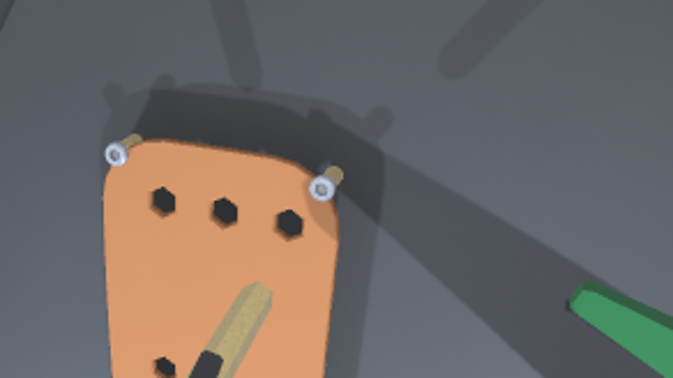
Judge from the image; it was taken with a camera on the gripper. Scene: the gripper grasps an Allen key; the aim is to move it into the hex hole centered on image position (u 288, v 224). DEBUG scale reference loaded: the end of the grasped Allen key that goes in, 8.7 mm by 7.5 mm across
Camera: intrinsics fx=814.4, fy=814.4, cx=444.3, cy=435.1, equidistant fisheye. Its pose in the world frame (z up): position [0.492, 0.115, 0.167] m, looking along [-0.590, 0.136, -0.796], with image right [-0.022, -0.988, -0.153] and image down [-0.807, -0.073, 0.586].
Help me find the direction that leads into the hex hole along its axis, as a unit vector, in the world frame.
[0.00, 0.00, -1.00]
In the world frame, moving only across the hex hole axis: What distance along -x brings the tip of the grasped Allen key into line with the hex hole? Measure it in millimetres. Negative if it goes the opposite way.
-8.2
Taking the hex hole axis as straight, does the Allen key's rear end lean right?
Yes
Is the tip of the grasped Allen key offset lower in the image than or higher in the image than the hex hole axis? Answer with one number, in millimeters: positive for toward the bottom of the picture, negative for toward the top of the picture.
8.2
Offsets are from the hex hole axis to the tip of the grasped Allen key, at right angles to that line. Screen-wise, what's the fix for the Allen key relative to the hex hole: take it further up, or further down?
Take it further up on the screen.
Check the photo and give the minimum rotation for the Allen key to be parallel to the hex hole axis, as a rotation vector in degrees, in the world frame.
[-5, 0, 0]
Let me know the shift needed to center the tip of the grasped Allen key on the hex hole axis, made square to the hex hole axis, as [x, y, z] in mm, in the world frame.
[8.2, 0.1, 0.0]
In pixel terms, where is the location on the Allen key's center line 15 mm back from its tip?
[241, 324]
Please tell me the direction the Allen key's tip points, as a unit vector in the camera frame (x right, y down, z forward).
[0.07, -0.58, 0.81]
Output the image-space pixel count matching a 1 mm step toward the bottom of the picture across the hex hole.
3.4
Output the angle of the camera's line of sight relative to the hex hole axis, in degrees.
29°
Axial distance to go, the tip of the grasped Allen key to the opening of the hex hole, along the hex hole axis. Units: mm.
26.9 mm
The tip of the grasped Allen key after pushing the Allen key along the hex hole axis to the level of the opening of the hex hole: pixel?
[291, 252]
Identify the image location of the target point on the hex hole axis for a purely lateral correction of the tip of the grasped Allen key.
[253, 265]
